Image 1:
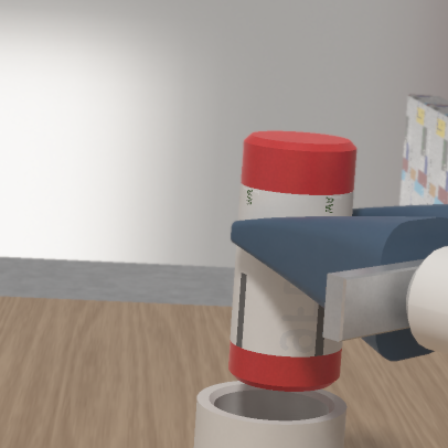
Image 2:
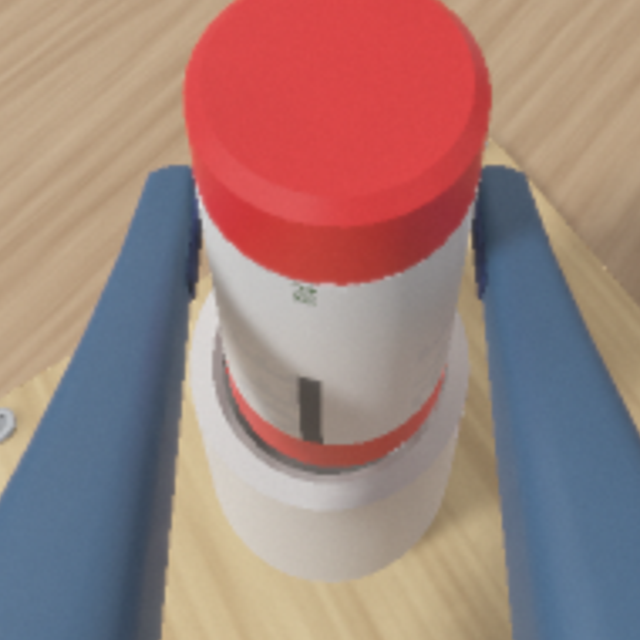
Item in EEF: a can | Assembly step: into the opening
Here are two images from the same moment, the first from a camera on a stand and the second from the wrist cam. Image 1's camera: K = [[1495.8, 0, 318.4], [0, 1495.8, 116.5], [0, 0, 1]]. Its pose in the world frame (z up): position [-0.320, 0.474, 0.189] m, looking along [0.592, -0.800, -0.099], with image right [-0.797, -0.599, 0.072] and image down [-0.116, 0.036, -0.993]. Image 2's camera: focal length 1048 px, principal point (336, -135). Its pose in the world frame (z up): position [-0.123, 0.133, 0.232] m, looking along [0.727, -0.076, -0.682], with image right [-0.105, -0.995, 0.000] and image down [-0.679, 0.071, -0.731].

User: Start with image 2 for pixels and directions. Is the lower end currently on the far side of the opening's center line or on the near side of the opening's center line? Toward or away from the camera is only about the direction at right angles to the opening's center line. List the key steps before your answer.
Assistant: Image 2: lower end at (336, 352), opening at (329, 352)
Image 1: lower end at (283, 377), opening at (272, 401)
Let g be the gap along the axis, d the offset away from image 2's camera, and s the offset to the right in image 2
s ≈ 1.0 mm
In image 2 it looks 0.0 mm out along the axis: 0.37 g + 0.93 d - 0.01 s = 0.0
In image 1 it looks 7.2 mm out along the axis: 0.96 g + 0.19 d + 0.21 s = 7.2
Solving: g = 7.9 mm, d = -3.1 mm
Final answer: near side

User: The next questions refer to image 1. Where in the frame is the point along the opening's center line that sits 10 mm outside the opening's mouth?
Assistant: (274, 368)

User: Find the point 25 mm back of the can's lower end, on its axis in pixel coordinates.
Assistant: (289, 295)

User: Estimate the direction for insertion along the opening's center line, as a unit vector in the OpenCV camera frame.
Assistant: [-0.07, 0.99, 0.10]

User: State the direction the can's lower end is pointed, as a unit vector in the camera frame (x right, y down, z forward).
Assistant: [-0.07, 0.99, 0.10]

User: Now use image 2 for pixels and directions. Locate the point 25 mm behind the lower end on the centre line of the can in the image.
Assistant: (336, 277)

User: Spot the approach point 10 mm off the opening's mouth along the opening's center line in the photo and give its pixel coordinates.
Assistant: (329, 326)

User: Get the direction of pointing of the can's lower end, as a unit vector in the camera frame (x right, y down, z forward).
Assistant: [0.00, 0.73, 0.68]

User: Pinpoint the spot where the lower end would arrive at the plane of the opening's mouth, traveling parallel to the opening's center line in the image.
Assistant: (336, 372)

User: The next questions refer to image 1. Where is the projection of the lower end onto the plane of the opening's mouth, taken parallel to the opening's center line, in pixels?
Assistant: (281, 403)

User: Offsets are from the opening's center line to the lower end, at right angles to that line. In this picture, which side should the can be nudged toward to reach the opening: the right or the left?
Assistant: It should be nudged toward the left.

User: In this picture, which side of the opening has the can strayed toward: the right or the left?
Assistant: It has strayed toward the right.

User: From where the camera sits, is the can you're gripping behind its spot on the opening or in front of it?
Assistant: In front
